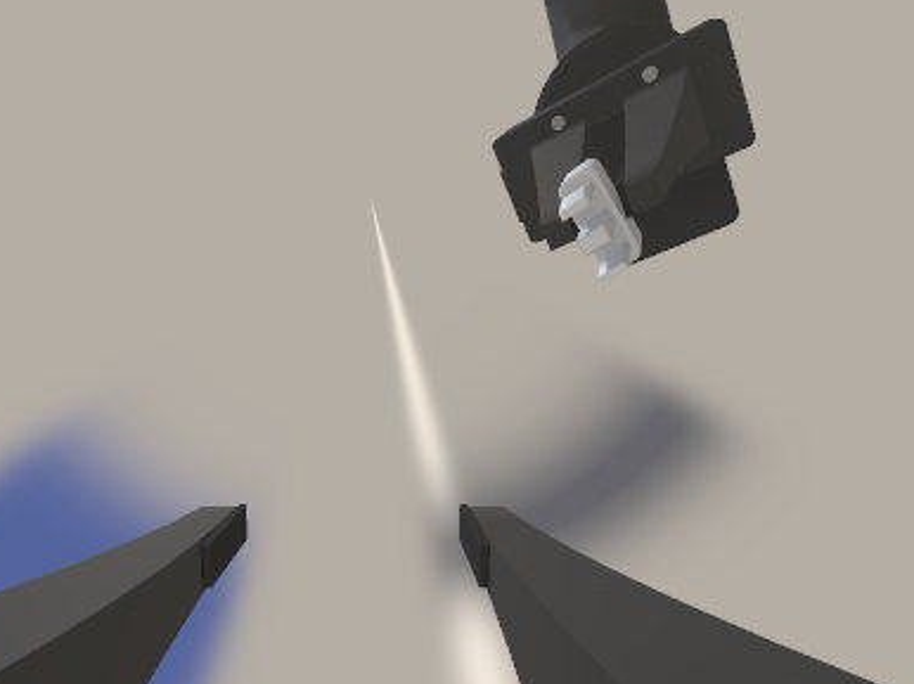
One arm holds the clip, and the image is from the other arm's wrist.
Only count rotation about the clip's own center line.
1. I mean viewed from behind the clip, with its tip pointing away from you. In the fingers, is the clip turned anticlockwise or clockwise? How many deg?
Clockwise, 10 degrees
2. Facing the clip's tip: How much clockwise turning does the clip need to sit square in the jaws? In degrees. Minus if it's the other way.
10
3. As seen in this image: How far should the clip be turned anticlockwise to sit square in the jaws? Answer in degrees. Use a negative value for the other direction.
-10
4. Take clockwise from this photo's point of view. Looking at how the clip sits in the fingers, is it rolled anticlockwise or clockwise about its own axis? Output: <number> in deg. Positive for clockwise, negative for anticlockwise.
-10
